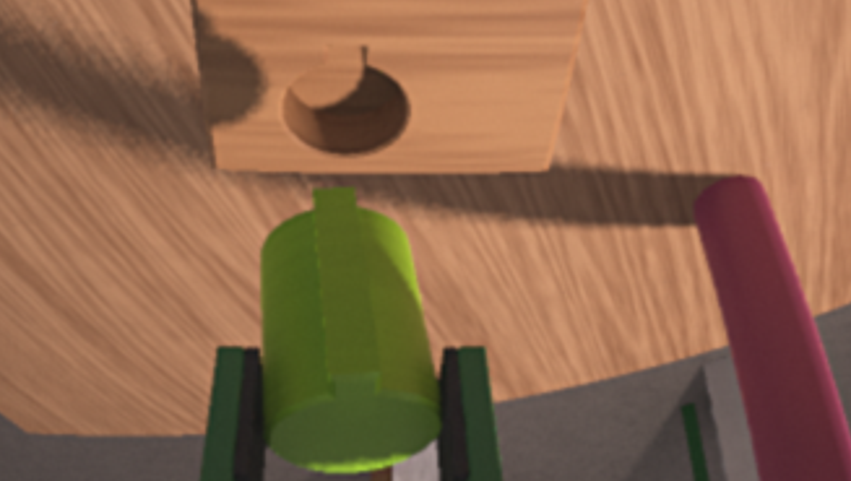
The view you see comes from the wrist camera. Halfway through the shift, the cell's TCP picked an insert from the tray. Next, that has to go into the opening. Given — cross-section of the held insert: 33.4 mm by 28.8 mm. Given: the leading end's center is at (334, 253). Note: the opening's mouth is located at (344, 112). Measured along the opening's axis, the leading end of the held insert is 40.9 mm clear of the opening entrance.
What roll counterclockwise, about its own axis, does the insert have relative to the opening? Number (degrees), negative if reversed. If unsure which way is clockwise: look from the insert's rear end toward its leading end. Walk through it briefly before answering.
Across its leading end, its midline runs from (265, 257) to (403, 247)
Matched to the opening, that would run from (265, 256) to (403, 248)
So it's rolled about 1° counterclockwise
Answer: 1

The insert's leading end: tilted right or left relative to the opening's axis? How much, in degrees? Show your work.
Leading end at (334, 253)
30 mm back along its center line: (349, 382)
If it were straight, that would be at (332, 388)
The difference has a component of 17.0 px right
At about 6.01 px/mm, that's 17.0 / 6.01 = 2.8 mm
Its rear end leans asin(2.8 / 30) = 5° that way, so its leading end points left
Answer: 5 degrees left

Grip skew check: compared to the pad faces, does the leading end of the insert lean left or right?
Left

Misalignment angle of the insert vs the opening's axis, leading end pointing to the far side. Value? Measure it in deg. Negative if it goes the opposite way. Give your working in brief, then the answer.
If it were straight, the insert would be seen about 53° from end-on
It's seen about 49° from end-on
Its rear end leans 53 - 49 = 4° to the near side, so its leading end points to the far side
Answer: 4

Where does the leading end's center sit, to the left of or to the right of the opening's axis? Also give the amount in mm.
1.6 mm left

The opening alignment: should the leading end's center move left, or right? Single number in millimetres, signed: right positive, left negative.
1.6
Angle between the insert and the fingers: 6 degrees
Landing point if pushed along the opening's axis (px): (337, 112)
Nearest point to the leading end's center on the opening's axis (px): (343, 253)
